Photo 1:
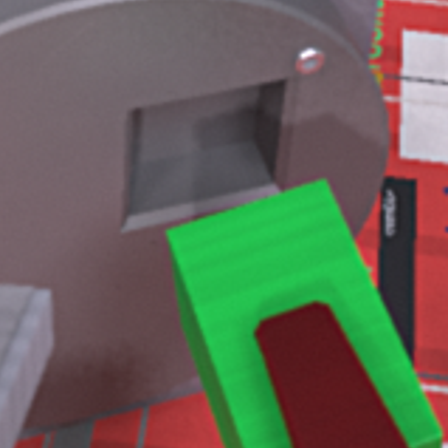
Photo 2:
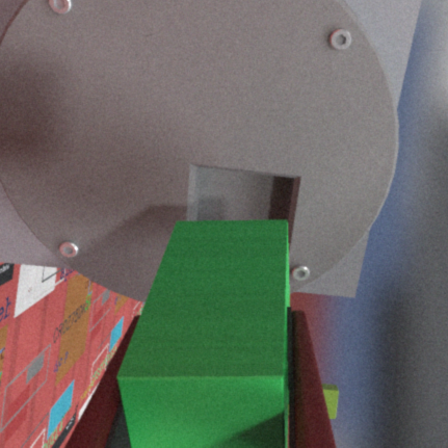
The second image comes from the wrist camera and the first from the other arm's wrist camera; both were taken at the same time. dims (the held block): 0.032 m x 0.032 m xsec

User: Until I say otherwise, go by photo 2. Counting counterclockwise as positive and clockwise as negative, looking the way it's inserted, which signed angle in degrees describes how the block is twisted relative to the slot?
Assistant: 9°
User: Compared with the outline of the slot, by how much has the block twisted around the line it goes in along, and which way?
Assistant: Anticlockwise, 9°.
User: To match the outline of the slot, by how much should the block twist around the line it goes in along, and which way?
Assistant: Clockwise, 9°.
